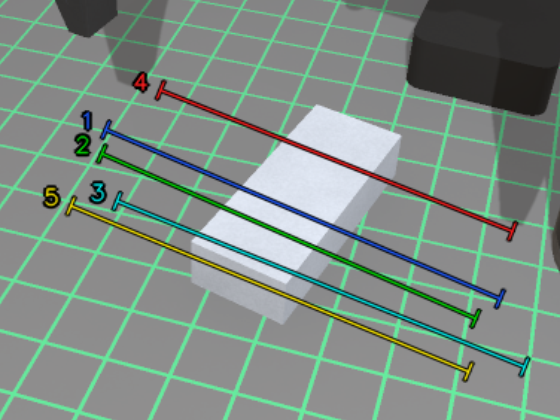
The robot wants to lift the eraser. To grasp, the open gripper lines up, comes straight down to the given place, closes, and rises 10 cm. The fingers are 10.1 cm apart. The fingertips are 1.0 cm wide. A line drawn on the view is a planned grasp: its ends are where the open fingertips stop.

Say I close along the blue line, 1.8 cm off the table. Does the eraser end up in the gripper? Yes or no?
No
